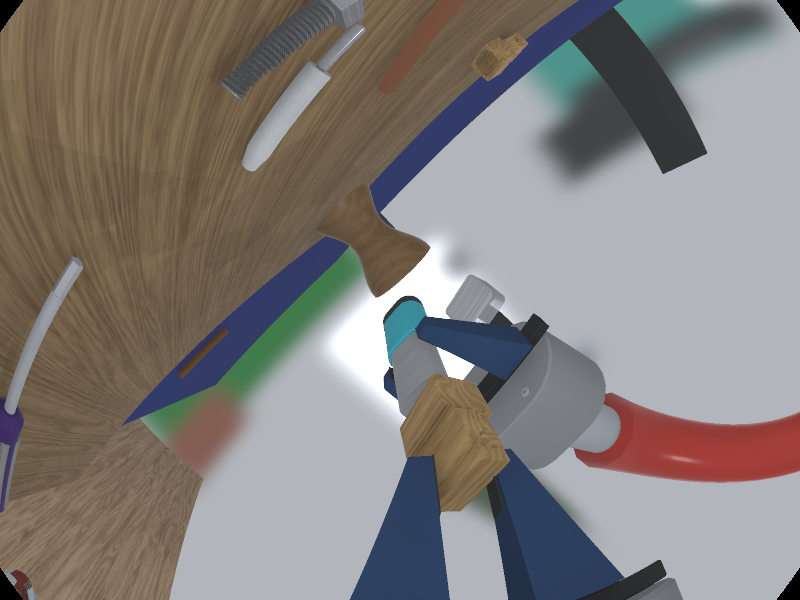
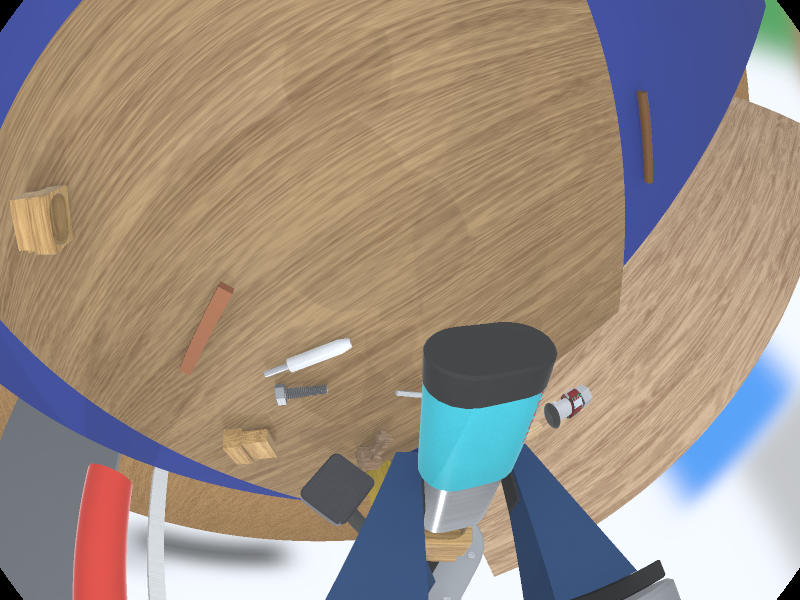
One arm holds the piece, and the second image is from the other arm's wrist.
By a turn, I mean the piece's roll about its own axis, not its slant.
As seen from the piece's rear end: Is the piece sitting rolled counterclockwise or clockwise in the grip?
clockwise

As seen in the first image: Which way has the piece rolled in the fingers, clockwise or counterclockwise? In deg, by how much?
24° clockwise

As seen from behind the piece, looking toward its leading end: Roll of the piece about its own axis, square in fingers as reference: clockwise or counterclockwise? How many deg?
24° clockwise
